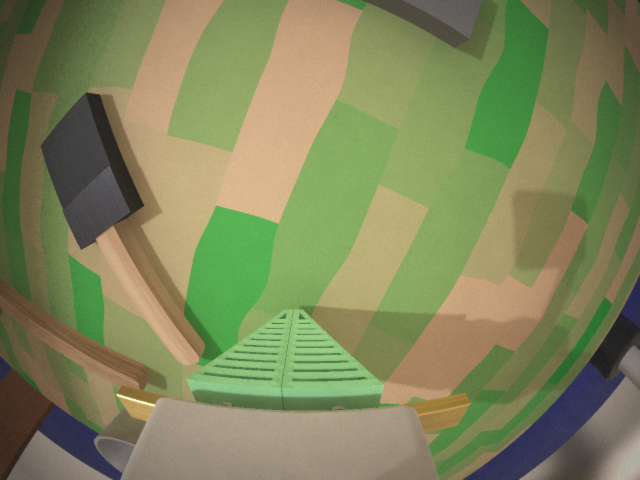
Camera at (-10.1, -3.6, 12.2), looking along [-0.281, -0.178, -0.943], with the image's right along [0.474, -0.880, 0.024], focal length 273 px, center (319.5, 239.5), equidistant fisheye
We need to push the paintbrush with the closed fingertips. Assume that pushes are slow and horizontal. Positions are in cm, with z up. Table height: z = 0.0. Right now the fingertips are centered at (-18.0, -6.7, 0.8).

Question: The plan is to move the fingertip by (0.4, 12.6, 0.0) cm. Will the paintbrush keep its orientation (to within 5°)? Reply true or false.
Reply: true

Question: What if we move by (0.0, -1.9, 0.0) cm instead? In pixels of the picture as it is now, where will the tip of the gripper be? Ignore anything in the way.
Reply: (326, 334)

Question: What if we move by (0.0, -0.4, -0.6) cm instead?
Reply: (300, 317)

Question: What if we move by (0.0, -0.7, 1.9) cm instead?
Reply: (306, 351)

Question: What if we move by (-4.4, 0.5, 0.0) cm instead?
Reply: (255, 368)

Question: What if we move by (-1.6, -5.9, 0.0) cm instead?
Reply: (371, 373)

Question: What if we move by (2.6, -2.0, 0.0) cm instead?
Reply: (353, 297)

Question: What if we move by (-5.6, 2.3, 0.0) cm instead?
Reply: (222, 368)
